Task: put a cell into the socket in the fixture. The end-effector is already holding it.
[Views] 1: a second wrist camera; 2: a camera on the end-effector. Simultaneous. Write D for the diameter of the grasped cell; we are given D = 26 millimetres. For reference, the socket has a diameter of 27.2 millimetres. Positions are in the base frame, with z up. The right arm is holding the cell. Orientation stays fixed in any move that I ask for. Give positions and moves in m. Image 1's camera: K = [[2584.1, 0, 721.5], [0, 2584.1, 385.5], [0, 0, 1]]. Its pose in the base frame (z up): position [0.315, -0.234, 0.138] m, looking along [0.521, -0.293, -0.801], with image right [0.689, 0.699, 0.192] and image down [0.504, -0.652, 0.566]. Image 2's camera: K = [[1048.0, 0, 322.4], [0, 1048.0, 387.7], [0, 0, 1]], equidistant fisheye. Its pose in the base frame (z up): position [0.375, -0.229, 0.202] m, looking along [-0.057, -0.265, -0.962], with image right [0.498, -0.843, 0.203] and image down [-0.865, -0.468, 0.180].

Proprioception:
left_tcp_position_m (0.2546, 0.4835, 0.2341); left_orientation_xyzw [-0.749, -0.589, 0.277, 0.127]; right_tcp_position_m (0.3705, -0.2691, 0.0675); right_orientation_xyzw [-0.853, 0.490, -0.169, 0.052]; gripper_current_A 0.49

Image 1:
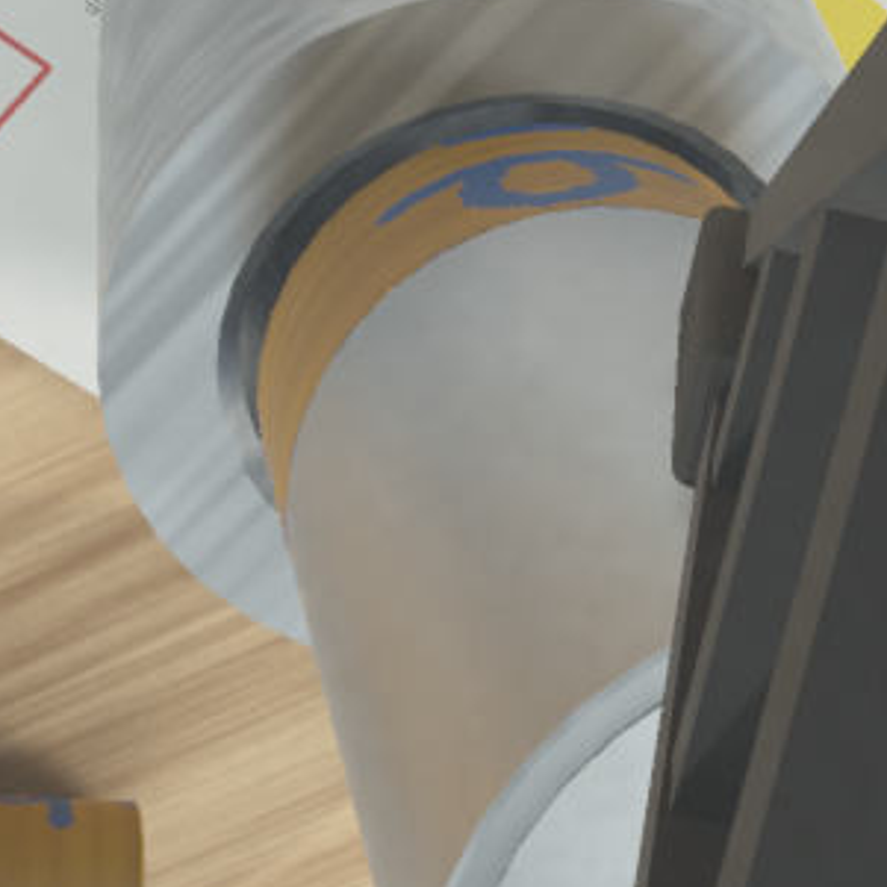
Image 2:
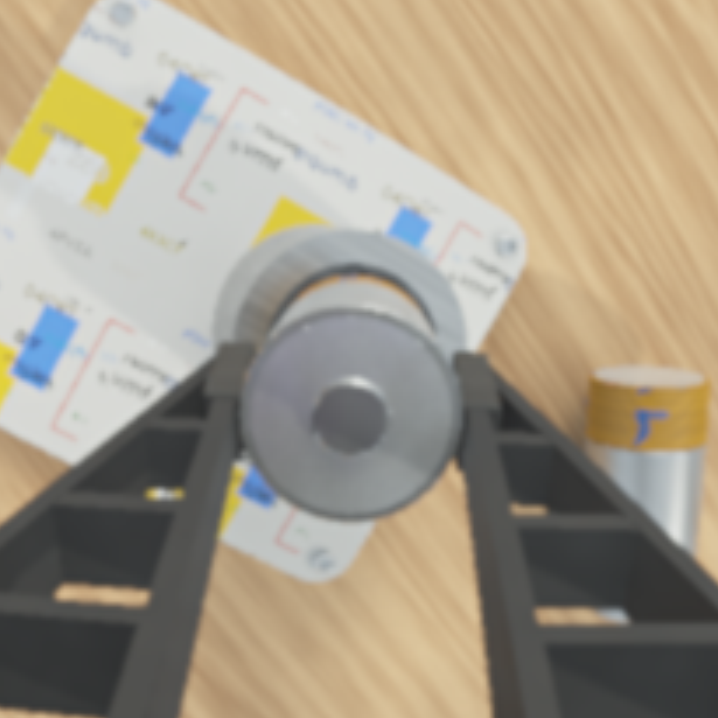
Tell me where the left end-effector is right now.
(0.2546, 0.4835, 0.2341)
